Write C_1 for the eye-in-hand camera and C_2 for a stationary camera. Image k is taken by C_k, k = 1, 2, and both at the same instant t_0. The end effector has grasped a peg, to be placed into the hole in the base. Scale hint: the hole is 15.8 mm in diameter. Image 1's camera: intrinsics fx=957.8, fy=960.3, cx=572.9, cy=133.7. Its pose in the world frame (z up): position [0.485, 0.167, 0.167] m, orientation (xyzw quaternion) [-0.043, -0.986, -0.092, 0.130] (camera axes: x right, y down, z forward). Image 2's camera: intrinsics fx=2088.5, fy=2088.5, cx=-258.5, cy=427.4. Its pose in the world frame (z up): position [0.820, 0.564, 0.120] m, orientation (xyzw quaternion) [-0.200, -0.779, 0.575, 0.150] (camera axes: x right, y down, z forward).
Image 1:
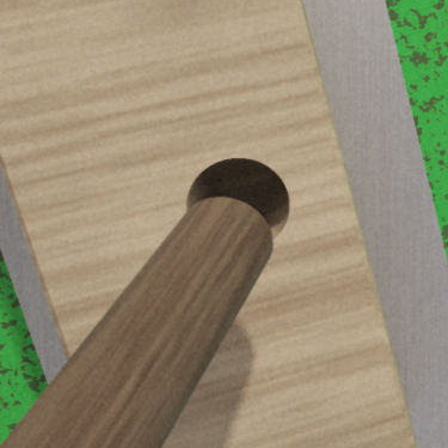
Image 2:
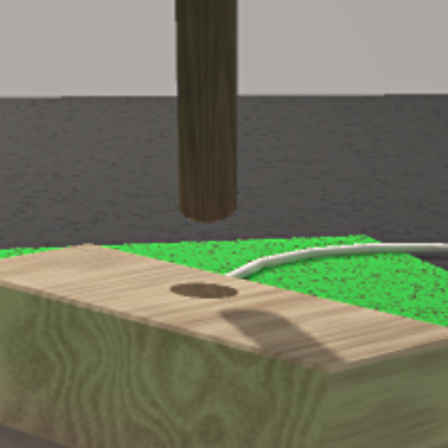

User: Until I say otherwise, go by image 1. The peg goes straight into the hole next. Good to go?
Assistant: No. Tilt the peg's rear end 15° right and 13° up in the image, pivoting on its tip. Then push it straight in.
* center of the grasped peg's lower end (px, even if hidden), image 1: (229,234)
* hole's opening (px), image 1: (238,206)
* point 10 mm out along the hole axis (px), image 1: (234,222)
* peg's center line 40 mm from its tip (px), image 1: (102,422)
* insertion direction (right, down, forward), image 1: [-0.26, -0.17, 0.95]
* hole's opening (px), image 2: (203,290)
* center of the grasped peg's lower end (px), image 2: (207,210)
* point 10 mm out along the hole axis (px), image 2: (206,248)
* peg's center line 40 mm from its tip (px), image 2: (206,51)
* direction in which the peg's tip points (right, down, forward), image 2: [0.14, 0.81, 0.57]
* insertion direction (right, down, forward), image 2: [0.00, 0.96, 0.29]
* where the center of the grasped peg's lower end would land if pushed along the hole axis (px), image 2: (202,290)
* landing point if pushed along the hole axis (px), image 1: (238,202)
